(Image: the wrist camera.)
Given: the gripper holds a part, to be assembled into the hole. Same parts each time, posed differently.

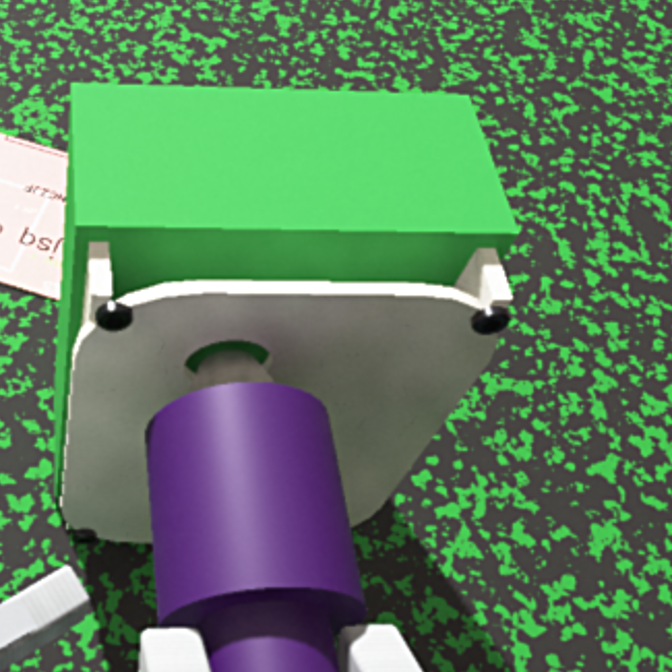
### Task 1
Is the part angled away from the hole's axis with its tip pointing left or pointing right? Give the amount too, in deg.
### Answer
0°

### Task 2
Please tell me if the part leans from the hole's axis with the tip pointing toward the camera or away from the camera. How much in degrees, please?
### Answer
0°

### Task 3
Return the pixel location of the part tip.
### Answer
[227, 365]

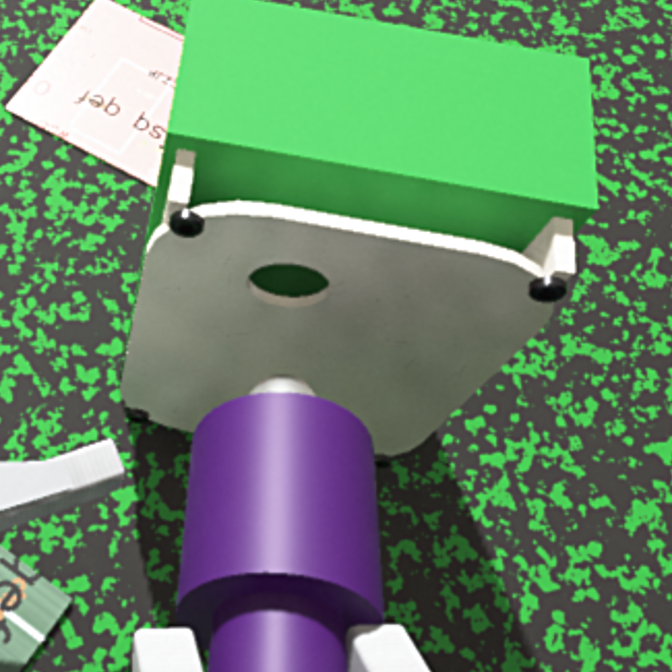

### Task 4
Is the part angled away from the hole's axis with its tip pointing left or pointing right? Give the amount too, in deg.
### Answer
4° left

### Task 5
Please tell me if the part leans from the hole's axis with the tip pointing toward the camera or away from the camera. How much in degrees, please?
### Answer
15° away

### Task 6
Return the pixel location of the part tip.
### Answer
[282, 392]

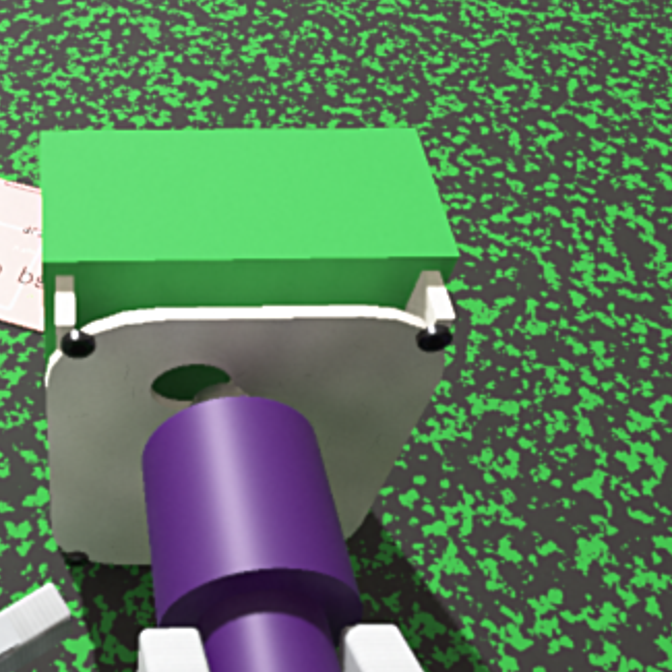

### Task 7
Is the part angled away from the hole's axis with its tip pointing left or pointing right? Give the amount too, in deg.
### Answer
2° left

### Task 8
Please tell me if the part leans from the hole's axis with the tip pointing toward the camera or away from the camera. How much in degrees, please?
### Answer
9° away

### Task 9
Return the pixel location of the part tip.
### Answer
[219, 402]

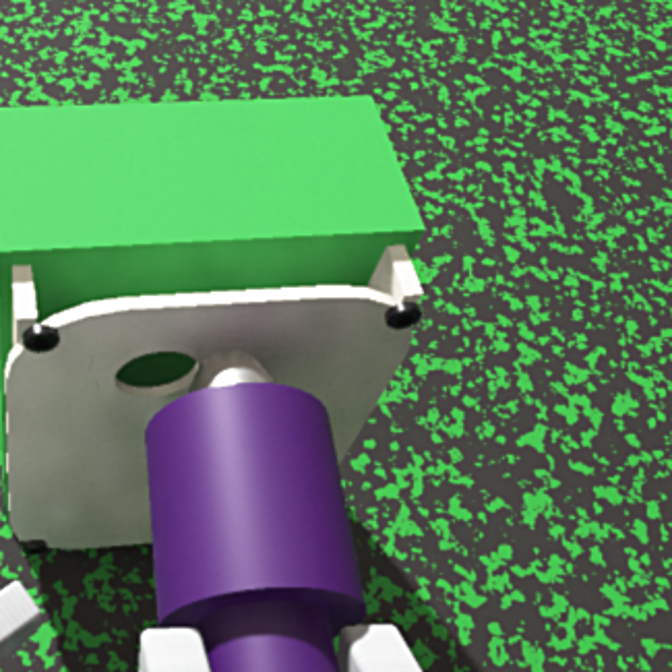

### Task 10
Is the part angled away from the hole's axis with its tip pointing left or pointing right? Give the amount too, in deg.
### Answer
5° right

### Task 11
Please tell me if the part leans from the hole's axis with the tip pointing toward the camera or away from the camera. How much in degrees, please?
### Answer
1° away

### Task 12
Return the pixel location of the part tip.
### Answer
[227, 365]

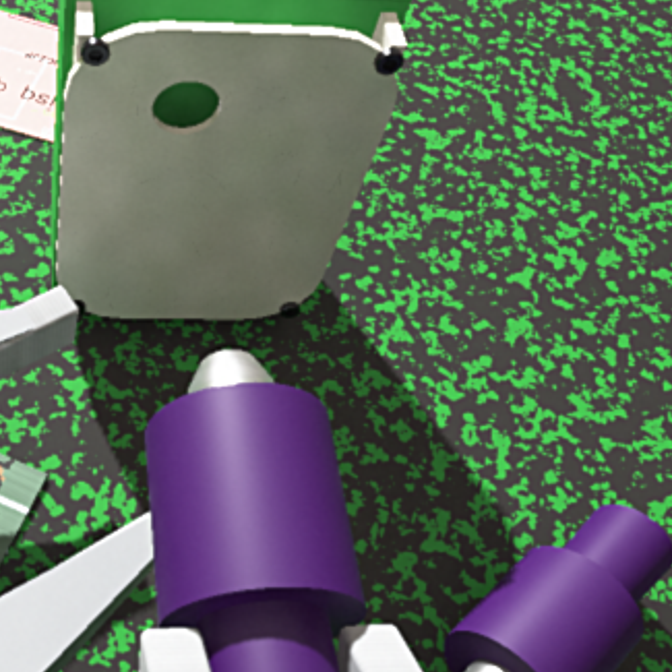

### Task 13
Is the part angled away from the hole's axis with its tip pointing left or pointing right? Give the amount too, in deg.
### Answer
0°

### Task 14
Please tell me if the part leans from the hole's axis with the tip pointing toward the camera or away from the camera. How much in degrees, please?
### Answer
0°

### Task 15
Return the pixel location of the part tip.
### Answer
[227, 365]

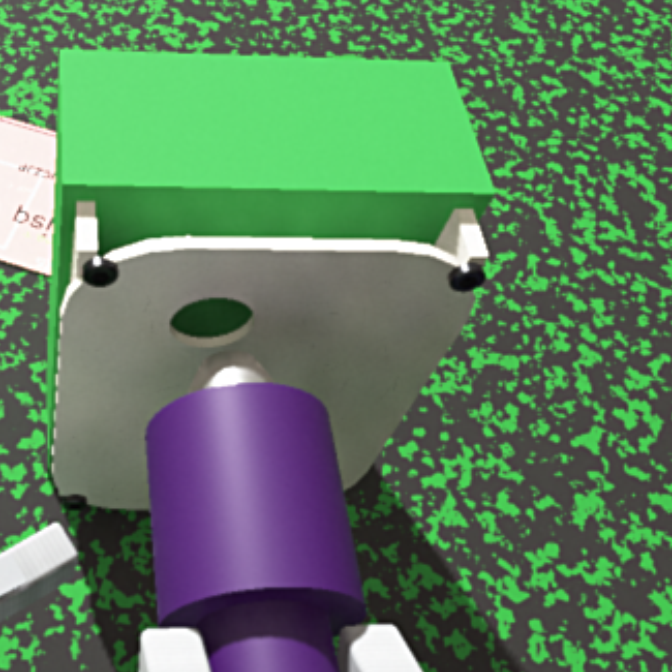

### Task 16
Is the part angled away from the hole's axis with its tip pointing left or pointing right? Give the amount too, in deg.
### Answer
0°

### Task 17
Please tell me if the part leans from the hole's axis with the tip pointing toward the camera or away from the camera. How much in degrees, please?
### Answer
0°

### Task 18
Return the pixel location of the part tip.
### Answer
[228, 365]

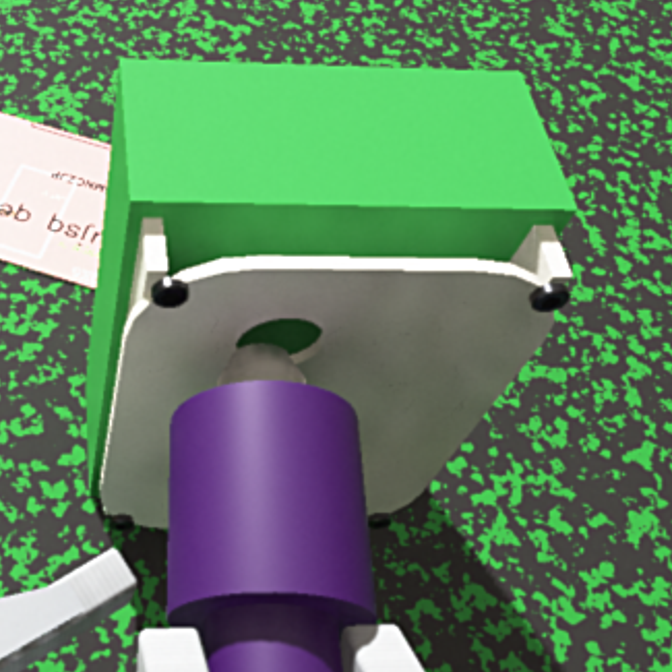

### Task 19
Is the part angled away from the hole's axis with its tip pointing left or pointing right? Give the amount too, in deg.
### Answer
6° right

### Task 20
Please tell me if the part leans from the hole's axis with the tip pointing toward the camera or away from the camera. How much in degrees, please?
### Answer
2° toward

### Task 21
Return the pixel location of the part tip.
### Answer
[260, 358]
